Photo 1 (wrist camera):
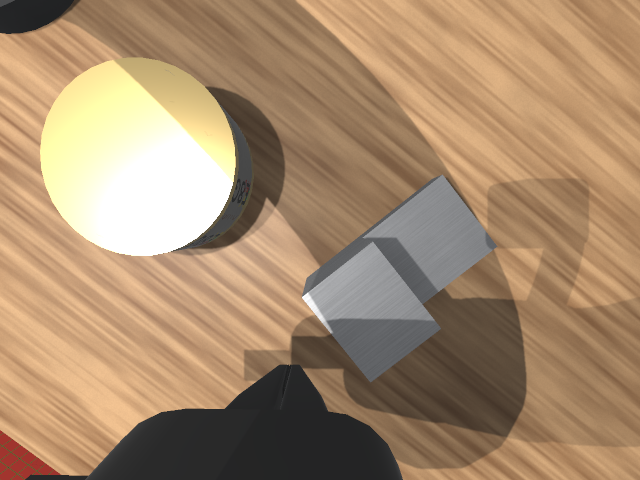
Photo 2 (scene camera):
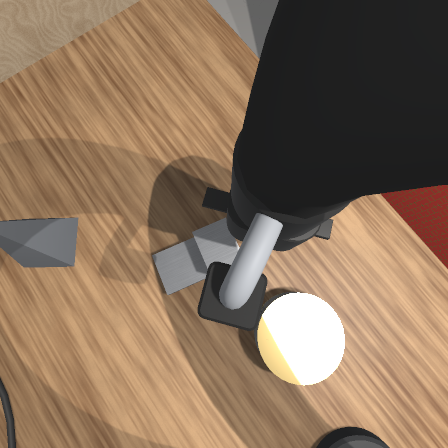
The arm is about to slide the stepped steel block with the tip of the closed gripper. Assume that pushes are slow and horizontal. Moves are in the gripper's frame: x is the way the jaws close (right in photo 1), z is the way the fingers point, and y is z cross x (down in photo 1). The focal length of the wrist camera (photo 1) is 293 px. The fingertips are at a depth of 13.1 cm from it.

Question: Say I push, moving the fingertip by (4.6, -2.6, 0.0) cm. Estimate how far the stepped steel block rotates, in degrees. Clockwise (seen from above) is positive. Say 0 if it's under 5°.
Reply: -17

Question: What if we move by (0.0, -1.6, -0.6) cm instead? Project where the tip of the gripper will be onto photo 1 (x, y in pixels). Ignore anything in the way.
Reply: (288, 341)

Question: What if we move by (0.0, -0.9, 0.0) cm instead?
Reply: (289, 351)

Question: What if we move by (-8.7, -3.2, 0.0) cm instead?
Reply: (92, 297)
